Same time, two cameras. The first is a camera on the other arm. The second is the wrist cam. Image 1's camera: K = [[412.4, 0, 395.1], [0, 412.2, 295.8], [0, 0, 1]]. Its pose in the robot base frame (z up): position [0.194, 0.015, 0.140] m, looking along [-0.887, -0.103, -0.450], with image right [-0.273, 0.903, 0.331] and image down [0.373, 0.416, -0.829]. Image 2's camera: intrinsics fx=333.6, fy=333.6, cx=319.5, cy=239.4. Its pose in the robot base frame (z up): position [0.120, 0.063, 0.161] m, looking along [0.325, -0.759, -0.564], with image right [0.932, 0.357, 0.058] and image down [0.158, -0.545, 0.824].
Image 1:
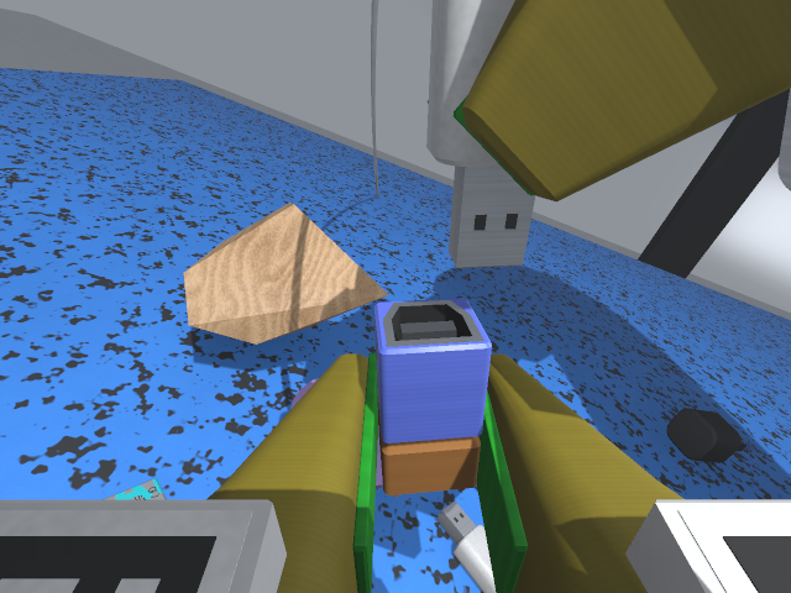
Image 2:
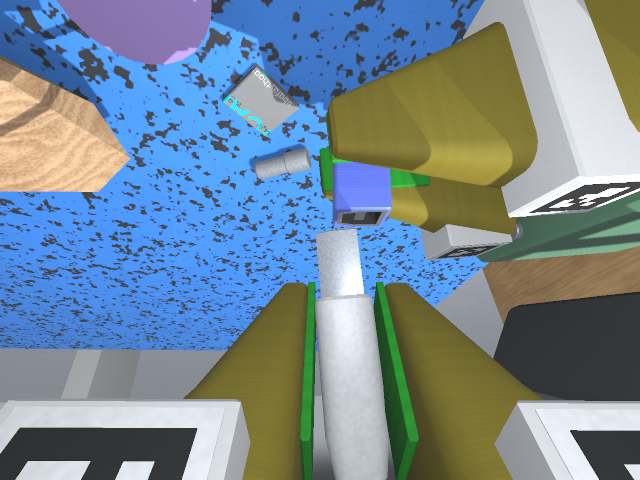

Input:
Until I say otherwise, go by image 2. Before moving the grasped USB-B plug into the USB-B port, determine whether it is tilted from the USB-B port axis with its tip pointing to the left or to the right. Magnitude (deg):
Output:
5.2° left
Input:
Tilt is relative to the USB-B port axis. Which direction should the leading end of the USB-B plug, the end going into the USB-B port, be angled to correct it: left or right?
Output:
right
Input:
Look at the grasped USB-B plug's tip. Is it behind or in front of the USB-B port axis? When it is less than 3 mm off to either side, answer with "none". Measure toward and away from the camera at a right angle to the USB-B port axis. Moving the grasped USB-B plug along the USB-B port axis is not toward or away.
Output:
in front
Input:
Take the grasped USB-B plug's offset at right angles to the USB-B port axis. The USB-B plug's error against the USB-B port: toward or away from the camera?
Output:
Toward
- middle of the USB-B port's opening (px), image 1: (428, 320)
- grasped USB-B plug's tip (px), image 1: (480, 254)
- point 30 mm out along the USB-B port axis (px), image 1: (437, 13)
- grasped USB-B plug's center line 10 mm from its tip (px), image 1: (491, 173)
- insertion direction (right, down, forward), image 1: [0.01, 0.89, 0.45]
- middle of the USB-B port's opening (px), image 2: (360, 218)
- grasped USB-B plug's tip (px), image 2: (335, 235)
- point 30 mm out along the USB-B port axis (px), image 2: (364, 366)
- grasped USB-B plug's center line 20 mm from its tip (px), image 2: (346, 345)
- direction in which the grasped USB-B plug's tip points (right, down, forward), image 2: [-0.09, -0.96, 0.26]
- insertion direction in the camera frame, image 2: [0.00, -0.97, 0.25]
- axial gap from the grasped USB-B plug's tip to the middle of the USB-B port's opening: 5.8 mm
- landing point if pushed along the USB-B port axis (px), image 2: (334, 206)
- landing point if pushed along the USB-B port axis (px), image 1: (477, 295)
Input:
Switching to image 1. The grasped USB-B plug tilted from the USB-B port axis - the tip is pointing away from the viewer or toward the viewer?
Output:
away
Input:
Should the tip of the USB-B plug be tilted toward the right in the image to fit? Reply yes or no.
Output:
yes
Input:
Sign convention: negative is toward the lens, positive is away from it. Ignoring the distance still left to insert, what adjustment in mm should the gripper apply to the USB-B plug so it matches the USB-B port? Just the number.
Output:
-7.4
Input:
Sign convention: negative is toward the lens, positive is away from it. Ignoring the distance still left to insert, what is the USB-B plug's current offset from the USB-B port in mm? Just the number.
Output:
7.4
